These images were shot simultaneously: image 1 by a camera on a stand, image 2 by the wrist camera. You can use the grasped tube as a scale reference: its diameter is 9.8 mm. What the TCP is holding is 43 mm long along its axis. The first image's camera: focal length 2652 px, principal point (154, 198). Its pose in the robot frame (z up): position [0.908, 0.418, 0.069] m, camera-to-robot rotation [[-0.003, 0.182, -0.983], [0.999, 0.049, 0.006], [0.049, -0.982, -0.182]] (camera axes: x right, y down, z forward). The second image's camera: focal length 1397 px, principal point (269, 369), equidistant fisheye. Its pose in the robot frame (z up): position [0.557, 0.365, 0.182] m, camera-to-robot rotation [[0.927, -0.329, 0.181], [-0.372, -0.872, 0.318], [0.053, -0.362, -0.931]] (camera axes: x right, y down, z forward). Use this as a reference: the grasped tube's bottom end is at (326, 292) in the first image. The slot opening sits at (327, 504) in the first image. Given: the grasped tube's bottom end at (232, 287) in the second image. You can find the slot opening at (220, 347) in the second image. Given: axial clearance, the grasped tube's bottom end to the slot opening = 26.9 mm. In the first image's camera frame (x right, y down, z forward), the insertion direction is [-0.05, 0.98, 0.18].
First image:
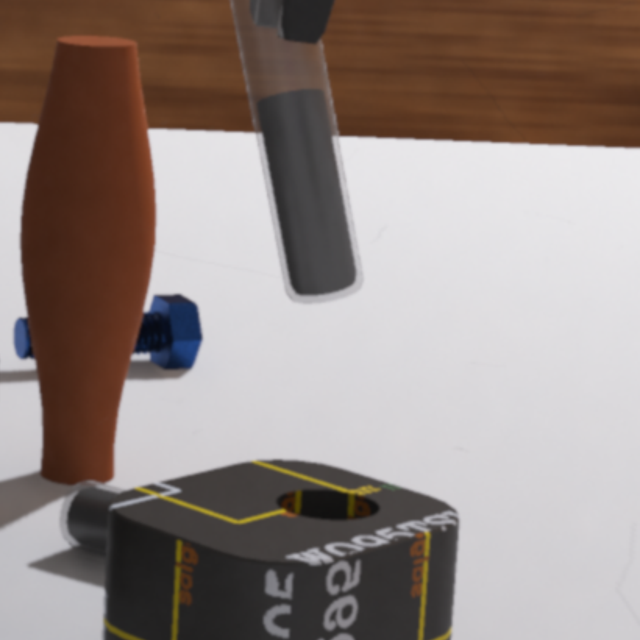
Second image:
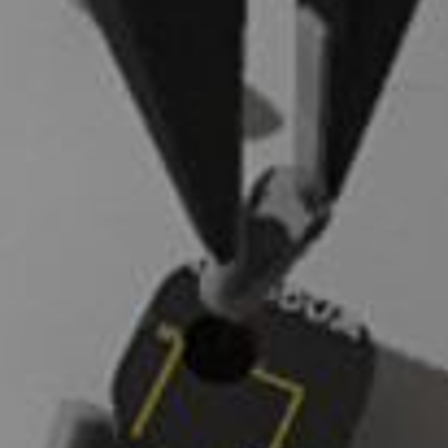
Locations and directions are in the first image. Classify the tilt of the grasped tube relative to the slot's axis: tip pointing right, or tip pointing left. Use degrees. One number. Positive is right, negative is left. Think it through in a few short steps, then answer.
Tip at (326, 292)
30 mm back along its center line: (282, 54)
If it were straight, that would be at (341, 48)
The difference has a component of 58.5 px left
At about 8.37 px/mm, that's 58.5 / 8.37 = 7.0 mm
Its upper end leans asin(7.0 / 30) = 13° that way, so its tip points right
Answer: 13

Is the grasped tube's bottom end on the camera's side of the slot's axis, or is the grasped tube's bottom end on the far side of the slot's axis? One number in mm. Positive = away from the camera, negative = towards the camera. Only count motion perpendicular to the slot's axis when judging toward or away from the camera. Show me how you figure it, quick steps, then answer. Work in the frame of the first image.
The first image: tip at (326, 292), slot at (327, 504)
The second image: tip at (232, 287), slot at (220, 347)
Let g be the gap along the axis, d the offset away from the first image's camera, and s the offset to the right in the first image
s ≈ -1.9 mm
In the first image it looks 25.6 mm out along the axis: 0.96 g + 0.29 d = 25.6
In the second image it looks 1.2 mm across the axis (right is positive): -0.94 d - 0.34 s = 1.2
Solving: g = 26.8 mm, d = -0.6 mm
Answer: -0.6

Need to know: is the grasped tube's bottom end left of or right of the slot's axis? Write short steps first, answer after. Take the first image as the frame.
Tip at (326, 292), slot at (327, 504)
Gap along the axis ≈ 26.9 mm
Pushed straight in, it lands at (312, 504)
Its miss has a component of 15.0 px left
Scale that way ≈ 8.09 px/mm
Offset = 15.0 / 8.09 = 1.9 mm
Answer: Left

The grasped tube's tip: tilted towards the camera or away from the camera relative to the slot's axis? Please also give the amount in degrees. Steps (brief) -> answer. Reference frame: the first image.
If it were straight, the grasped tube would be seen about 78° from end-on
It's seen about 75° from end-on
Its upper end leans 78 - 75 = 3° towards the camera, so its tip points away from the camera
Answer: 3° away
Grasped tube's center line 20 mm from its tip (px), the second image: (255, 254)
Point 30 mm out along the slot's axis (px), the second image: (225, 268)
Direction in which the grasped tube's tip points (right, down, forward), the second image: [-0.18, 0.16, 0.97]
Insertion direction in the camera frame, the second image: [-0.05, 0.36, 0.93]
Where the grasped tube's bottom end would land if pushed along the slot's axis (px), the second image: (227, 357)
